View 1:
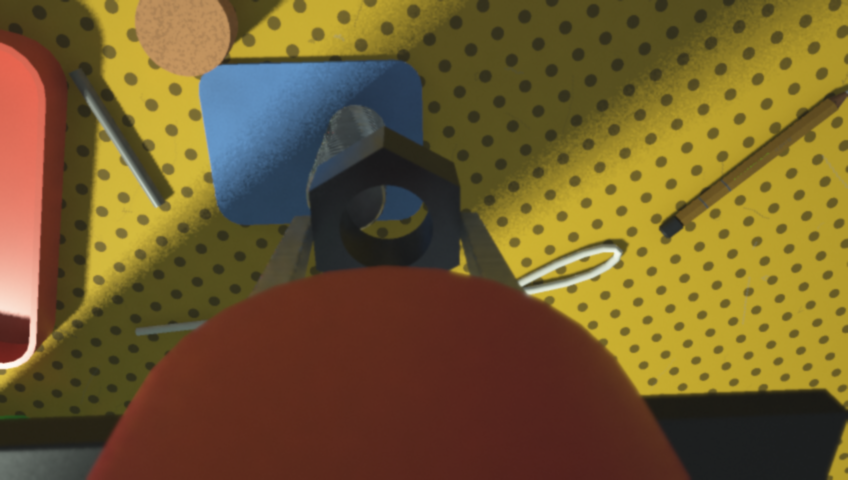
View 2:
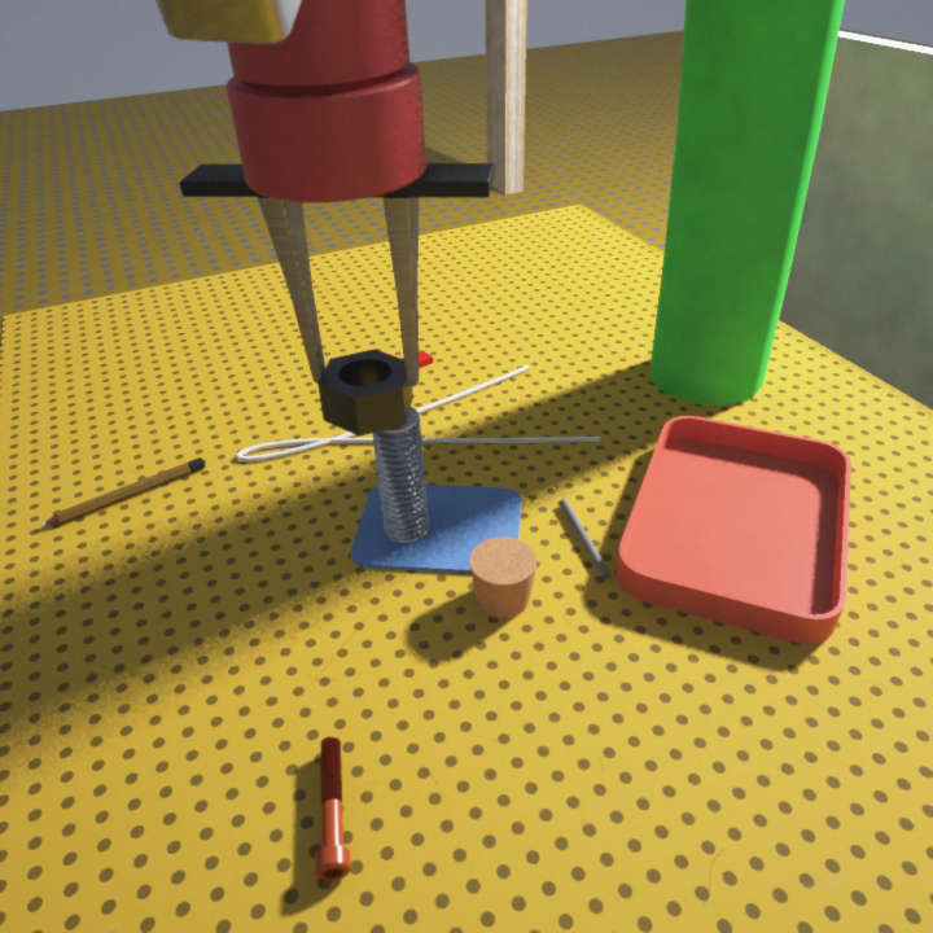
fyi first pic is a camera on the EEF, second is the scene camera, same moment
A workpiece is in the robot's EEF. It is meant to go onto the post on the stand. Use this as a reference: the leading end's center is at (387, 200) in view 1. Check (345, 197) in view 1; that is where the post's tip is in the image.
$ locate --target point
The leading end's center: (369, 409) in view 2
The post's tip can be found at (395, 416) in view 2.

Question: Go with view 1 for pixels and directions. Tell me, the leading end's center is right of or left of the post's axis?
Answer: Right
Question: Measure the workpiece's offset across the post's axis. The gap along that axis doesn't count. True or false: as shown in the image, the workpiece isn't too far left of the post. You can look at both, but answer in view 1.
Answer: True
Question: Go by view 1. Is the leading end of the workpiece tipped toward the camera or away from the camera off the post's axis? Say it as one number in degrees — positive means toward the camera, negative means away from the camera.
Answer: +1
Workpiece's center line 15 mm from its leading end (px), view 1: (386, 221)
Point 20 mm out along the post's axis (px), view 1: (341, 223)
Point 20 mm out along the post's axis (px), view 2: (391, 379)
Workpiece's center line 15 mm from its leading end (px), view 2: (366, 382)
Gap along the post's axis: 2.8 mm
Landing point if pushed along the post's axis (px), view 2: (369, 414)
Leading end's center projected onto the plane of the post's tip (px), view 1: (387, 197)
